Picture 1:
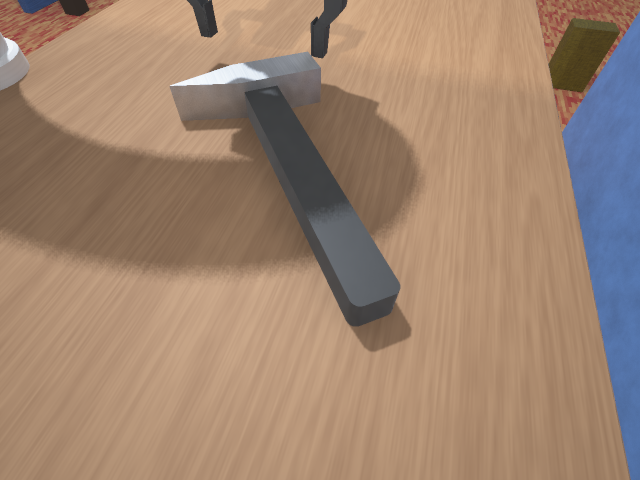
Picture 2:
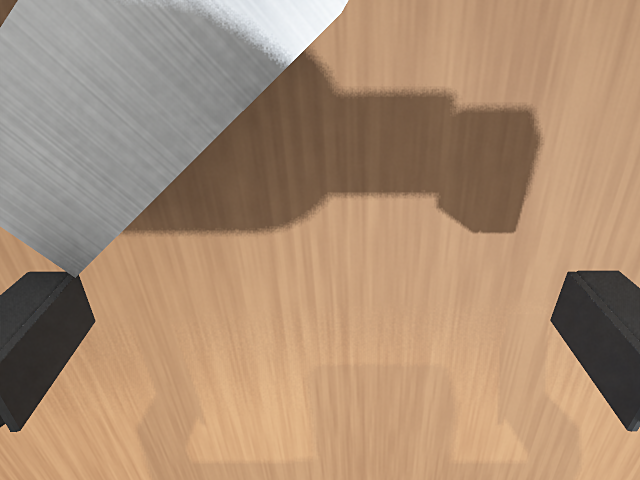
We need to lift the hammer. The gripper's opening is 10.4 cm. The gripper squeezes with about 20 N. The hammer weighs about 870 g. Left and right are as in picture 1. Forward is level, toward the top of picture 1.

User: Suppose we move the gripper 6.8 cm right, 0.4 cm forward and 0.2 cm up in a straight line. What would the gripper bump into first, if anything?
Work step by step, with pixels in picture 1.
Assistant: Path of the gripper's tip: (262, 43) to (332, 40)
Height above the table: 2.7 cm to 2.9 cm
Nothing is in the way.
Answer: Nothing
